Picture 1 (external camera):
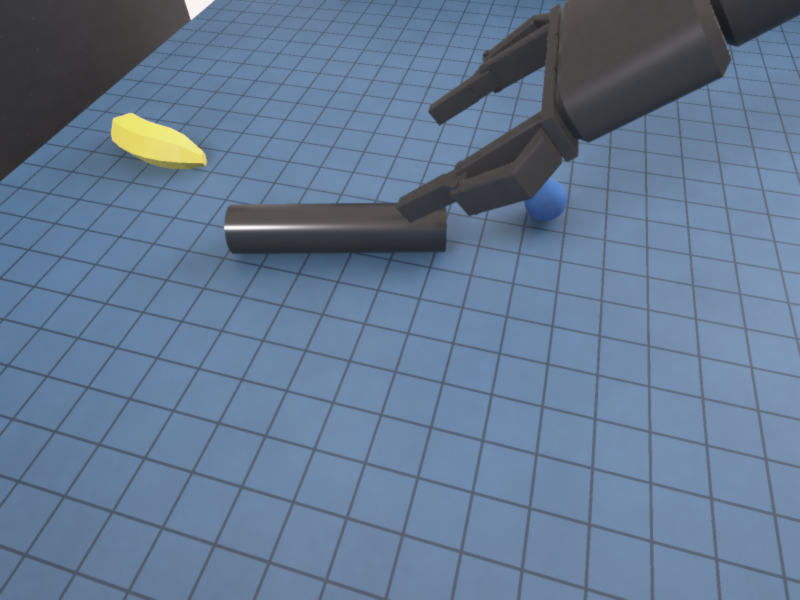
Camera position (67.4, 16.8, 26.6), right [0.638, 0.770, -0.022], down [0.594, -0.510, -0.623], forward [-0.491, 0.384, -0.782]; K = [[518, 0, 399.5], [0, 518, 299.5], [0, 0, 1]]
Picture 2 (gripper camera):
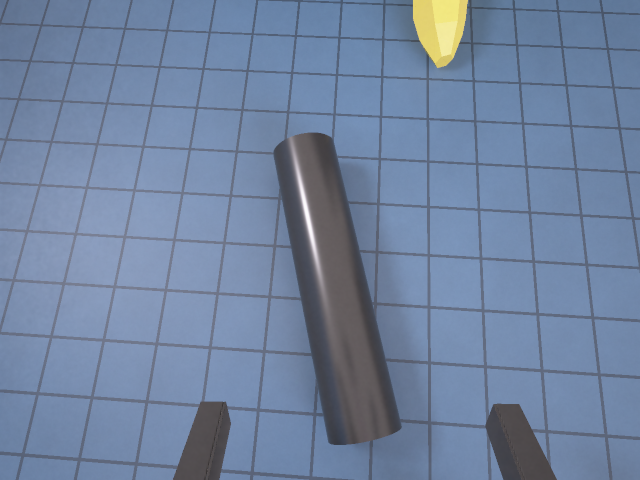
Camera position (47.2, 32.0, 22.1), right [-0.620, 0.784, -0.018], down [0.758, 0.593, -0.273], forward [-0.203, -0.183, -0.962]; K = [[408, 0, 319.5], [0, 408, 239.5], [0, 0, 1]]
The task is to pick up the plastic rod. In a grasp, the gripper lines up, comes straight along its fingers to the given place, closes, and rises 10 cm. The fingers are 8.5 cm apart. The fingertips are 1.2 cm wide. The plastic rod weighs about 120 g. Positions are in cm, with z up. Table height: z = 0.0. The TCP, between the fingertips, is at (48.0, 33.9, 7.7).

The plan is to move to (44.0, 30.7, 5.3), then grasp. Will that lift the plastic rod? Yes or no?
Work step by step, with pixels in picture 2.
Open fingertips: (249, 271) and (453, 272)
Their height above the table: 5.3 cm
Way in: clear.
Between the pads: nothing. They close 1.9 cm to the side of it.
Answer: No

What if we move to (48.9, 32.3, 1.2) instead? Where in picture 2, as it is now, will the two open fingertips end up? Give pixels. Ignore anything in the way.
(223, 388) and (399, 389)

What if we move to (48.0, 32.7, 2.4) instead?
(236, 380) and (423, 381)

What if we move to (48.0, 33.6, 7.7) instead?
(221, 406) and (481, 408)
